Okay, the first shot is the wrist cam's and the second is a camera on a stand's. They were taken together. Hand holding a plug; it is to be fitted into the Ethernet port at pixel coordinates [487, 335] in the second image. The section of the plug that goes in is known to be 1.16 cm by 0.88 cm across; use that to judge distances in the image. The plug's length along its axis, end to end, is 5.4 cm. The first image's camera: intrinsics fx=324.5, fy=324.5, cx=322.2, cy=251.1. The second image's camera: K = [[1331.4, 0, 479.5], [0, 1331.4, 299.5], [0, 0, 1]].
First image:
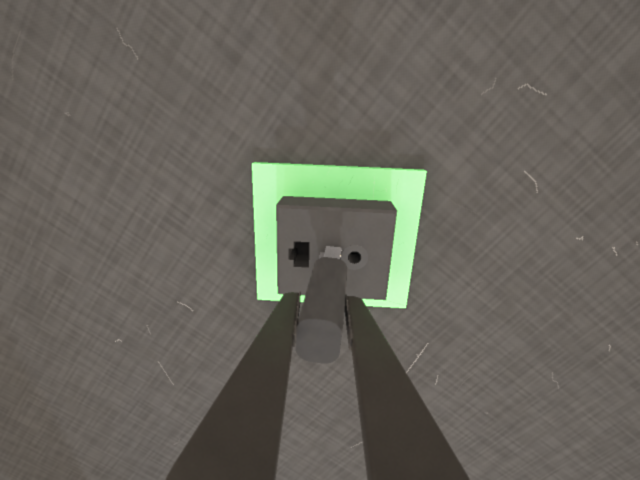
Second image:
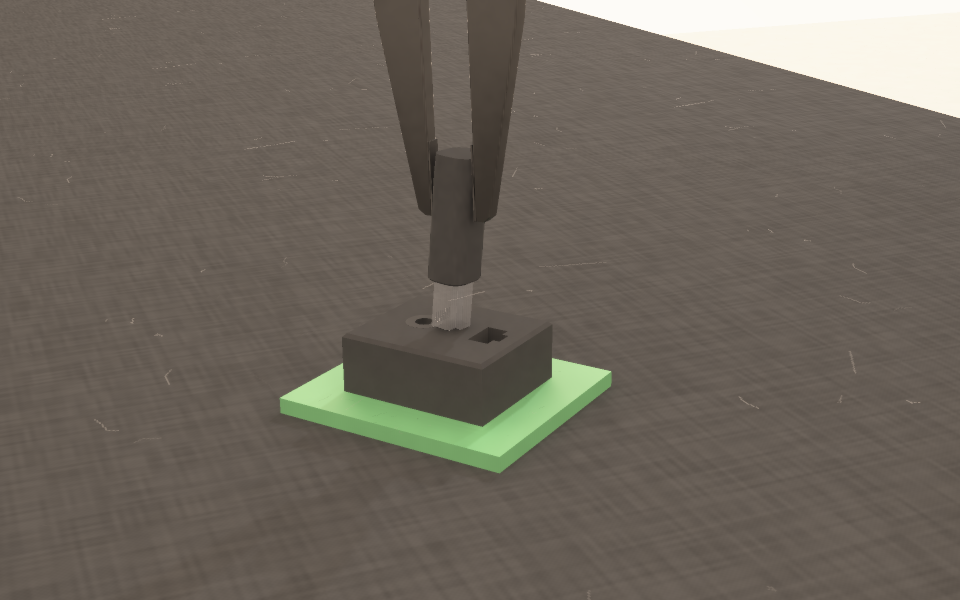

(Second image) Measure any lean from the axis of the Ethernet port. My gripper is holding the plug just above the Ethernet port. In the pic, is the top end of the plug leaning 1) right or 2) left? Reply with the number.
1
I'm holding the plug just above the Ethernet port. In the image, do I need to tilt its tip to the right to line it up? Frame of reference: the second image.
Yes
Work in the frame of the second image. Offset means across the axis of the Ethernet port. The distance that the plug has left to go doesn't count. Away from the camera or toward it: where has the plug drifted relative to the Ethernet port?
Away from it
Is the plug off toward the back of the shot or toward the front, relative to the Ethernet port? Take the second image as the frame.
Toward the back
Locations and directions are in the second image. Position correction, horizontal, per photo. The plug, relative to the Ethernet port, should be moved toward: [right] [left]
Right
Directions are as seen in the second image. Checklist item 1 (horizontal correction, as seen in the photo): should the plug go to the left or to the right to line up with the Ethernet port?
Right
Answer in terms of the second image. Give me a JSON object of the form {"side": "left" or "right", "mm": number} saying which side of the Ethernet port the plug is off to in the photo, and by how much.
{"side": "left", "mm": 11.3}
